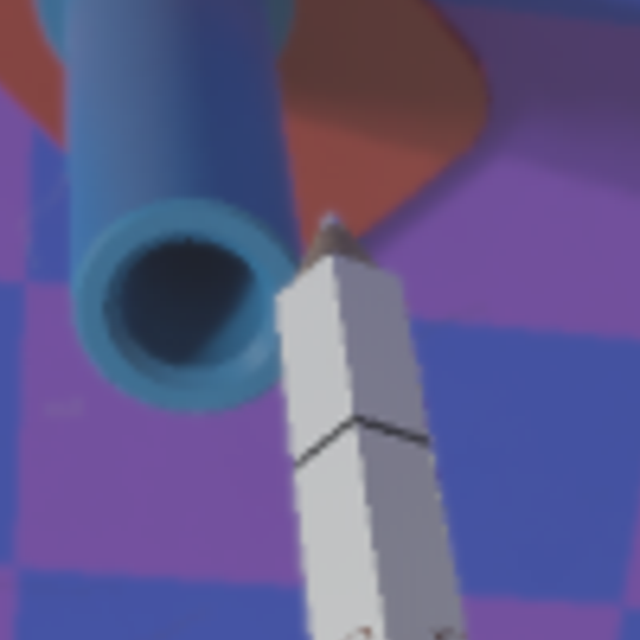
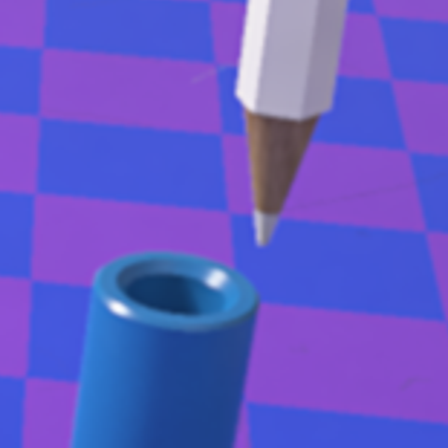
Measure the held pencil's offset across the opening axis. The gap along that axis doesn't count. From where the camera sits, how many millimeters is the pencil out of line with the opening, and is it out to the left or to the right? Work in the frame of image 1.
8.3 mm, to the right

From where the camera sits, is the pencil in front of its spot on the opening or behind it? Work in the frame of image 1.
in front

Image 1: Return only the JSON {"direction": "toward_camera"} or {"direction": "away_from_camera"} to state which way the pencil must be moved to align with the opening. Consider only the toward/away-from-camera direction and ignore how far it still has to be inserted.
{"direction": "away_from_camera"}

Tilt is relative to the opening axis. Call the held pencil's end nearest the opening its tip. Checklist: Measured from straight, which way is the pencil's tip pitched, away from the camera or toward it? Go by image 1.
The tip is pitched 2° away from the camera.

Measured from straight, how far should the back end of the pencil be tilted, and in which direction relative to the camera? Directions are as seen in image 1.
2°, away from the camera
